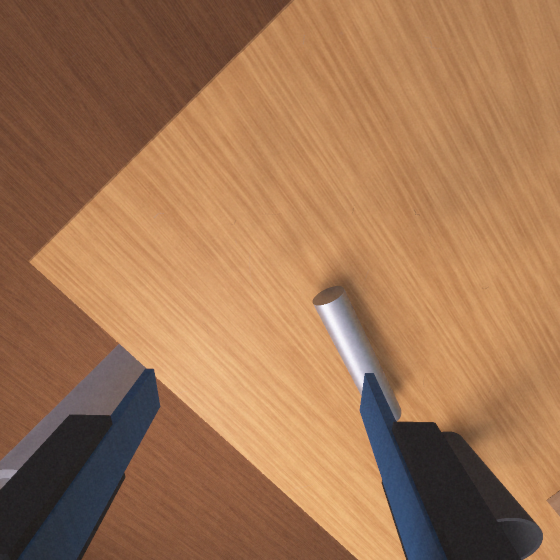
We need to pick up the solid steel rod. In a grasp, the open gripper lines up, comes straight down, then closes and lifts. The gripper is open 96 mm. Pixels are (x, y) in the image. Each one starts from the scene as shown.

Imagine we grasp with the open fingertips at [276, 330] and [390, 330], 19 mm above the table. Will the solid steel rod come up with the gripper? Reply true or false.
false

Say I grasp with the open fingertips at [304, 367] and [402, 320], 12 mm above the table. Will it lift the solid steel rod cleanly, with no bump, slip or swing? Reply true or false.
true

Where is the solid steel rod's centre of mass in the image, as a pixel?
[359, 358]

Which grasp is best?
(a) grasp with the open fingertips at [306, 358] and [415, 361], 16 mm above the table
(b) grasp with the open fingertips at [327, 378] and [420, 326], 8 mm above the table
(b)

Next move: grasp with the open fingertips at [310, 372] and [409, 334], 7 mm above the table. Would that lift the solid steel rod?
Yes

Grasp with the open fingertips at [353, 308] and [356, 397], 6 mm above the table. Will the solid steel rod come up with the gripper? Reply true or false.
false

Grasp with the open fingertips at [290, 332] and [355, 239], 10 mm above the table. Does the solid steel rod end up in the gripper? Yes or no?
No

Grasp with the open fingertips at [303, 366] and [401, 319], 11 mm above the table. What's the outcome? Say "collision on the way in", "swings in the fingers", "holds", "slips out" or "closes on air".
holds

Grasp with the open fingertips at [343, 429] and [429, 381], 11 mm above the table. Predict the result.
It swings in the fingers, since they grip too far from its center of mass.

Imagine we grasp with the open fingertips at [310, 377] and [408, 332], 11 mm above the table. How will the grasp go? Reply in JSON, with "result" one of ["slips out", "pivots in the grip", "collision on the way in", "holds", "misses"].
{"result": "holds"}

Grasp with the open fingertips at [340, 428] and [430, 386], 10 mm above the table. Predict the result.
It swings in the fingers, since they grip too far from its center of mass.
